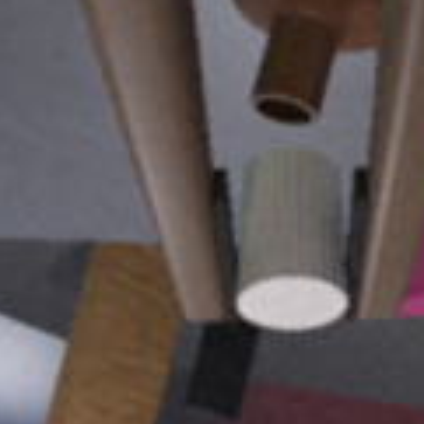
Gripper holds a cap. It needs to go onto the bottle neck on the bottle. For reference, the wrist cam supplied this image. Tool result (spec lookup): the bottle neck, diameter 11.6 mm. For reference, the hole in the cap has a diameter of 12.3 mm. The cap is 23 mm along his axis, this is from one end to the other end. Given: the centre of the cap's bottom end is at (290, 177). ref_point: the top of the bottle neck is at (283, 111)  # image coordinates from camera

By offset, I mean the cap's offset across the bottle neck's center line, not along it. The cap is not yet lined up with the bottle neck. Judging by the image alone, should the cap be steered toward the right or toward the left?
Toward the left
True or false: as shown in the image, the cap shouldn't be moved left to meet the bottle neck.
False
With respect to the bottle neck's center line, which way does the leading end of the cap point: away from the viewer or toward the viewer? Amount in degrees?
17° away
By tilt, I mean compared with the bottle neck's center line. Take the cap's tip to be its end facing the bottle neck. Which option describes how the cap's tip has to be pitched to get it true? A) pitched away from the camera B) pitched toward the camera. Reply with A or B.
B
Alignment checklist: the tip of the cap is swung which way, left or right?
left
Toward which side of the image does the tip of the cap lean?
Left
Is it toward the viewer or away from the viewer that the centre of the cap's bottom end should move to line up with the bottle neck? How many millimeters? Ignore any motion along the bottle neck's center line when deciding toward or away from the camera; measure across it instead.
1.6 mm toward
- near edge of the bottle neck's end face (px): (286, 97)
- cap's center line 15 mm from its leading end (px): (291, 258)
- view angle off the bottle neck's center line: 67°
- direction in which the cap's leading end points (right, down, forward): [0.00, -0.93, 0.37]
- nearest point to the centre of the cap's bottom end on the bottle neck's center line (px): (267, 168)
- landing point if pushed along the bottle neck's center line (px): (305, 121)
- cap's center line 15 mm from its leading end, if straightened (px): (267, 265)
